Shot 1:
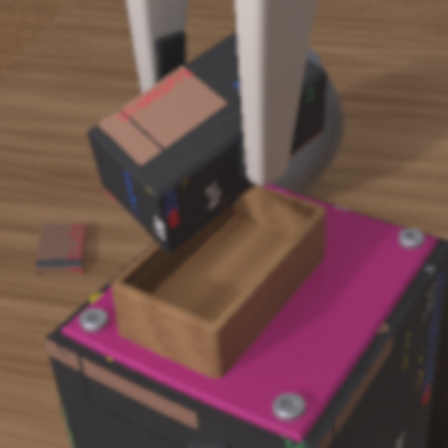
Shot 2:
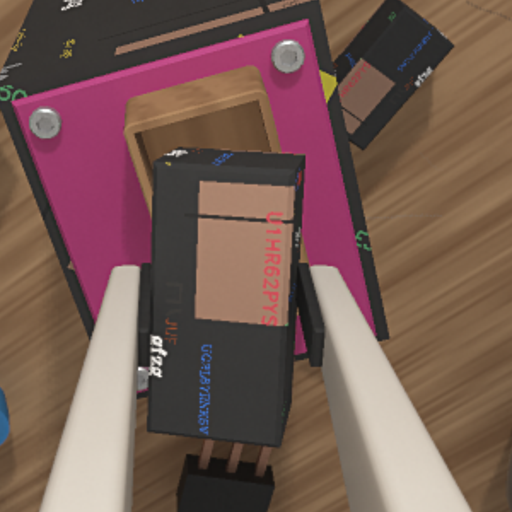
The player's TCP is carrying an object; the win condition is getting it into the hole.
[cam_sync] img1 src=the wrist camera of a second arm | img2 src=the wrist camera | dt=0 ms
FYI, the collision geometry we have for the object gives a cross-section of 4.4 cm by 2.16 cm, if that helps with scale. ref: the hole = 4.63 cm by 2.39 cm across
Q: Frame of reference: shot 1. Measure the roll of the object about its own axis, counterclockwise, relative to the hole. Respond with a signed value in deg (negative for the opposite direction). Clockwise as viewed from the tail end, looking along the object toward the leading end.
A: -16
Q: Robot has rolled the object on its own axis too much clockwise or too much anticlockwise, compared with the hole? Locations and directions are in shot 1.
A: clockwise
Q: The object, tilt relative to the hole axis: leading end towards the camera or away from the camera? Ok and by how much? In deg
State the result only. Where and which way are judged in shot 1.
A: away, 21 degrees
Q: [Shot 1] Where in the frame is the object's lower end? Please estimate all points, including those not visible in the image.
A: (215, 162)
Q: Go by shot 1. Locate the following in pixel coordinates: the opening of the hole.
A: (224, 244)
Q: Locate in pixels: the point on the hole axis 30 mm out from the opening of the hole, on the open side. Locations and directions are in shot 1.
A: (219, 128)
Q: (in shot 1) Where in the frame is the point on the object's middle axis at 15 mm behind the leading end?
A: (210, 117)
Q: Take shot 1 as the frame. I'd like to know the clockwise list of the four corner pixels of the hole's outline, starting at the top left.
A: (119, 281), (233, 180), (318, 208), (213, 322)
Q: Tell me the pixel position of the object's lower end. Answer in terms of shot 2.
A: (236, 275)
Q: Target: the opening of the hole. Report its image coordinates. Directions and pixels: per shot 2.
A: (226, 223)
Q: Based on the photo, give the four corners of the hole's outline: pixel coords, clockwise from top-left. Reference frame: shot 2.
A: (133, 133), (258, 99), (309, 305), (197, 333)
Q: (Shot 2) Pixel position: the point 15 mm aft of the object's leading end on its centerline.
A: (222, 298)
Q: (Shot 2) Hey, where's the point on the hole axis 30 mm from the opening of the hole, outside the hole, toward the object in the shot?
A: (239, 305)
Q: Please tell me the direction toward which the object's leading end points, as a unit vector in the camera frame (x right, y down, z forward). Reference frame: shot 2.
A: [0.22, -0.19, 0.96]
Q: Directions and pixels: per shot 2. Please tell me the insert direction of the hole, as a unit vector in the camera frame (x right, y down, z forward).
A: [-0.02, -0.45, 0.89]
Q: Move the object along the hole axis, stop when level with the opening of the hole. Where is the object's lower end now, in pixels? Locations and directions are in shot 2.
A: (227, 218)
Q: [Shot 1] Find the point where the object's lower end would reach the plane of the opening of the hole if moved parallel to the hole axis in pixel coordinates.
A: (219, 245)
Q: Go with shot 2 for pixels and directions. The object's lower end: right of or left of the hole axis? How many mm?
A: 0 mm
